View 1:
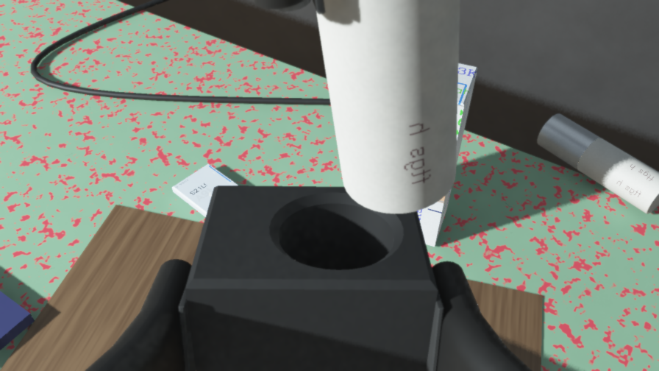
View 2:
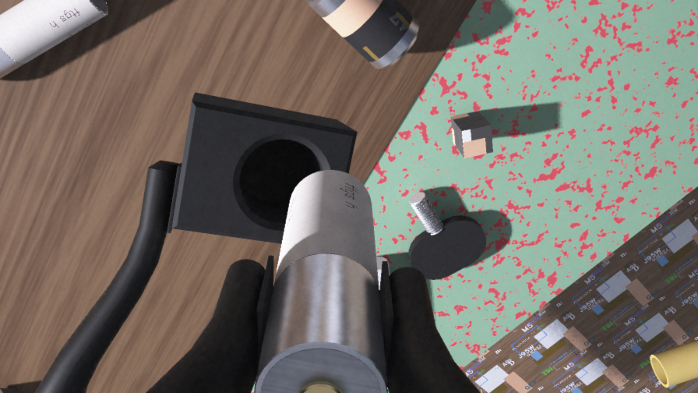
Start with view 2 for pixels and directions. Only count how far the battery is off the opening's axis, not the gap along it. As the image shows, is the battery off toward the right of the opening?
Yes

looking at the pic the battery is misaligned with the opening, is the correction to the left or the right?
to the left

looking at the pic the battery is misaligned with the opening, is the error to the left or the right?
to the right

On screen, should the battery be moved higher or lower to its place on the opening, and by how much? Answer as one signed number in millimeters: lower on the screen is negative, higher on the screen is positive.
+4.0 mm

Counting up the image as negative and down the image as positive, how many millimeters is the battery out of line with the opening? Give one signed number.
+4.0 mm

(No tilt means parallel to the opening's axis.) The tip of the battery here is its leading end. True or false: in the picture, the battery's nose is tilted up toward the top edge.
True

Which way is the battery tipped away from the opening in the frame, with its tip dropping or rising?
rising

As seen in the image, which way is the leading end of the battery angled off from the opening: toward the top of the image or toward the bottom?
top

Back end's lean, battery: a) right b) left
b
